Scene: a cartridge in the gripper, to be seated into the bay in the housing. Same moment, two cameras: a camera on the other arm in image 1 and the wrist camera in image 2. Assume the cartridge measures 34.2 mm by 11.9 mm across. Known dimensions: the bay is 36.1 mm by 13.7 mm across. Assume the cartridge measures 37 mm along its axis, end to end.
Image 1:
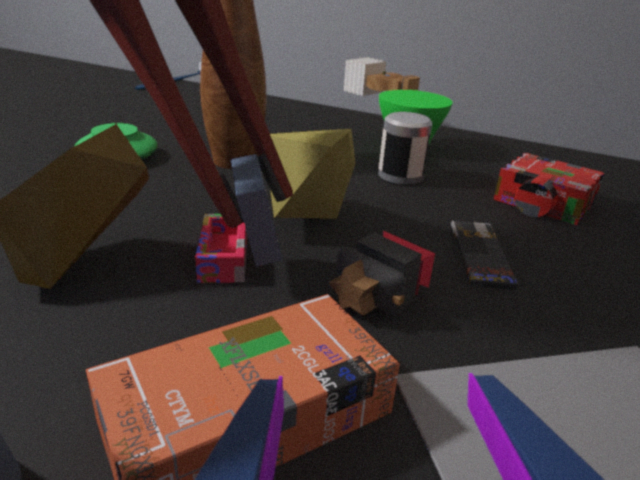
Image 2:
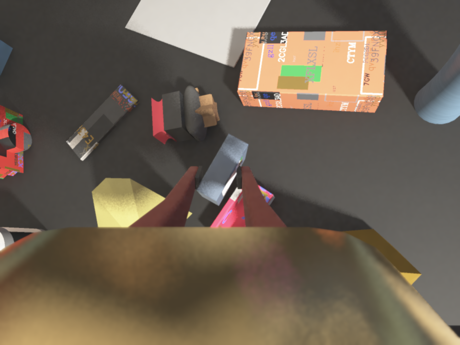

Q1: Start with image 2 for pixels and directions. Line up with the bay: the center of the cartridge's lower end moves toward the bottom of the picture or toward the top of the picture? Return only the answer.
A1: Down

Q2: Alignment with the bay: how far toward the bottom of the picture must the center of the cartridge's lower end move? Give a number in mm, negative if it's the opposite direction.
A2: 23.2

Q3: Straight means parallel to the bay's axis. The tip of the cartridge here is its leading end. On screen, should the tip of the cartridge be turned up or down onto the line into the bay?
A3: down

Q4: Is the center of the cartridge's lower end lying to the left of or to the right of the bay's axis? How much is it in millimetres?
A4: Left, 8.8 mm

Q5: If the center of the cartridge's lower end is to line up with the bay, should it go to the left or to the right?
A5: Right

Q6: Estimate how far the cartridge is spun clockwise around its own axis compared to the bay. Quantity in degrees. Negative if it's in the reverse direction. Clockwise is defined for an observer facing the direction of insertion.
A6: -5.6

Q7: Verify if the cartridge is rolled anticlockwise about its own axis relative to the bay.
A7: Yes

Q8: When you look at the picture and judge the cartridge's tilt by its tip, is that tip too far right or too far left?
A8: The tip is too far left.

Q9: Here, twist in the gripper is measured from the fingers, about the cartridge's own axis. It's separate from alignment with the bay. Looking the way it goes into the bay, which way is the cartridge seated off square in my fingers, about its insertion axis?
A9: Clockwise

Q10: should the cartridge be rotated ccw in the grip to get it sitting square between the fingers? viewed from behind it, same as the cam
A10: yes
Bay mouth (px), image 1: [223, 233]
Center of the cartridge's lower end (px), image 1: [265, 242]
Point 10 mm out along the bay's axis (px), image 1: [222, 215]
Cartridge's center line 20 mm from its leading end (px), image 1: [255, 207]
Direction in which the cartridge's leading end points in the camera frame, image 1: [0.15, 0.81, 0.57]
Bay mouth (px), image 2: [238, 214]
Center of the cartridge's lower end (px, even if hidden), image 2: [223, 177]
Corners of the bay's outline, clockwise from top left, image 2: [245, 184], [263, 196], [231, 245], [213, 232]
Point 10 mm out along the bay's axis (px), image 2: [235, 213]
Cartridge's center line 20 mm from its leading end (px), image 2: [223, 172]
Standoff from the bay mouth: 2.5 mm
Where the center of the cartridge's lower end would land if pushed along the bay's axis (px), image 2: [224, 178]
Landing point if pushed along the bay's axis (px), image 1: [265, 247]
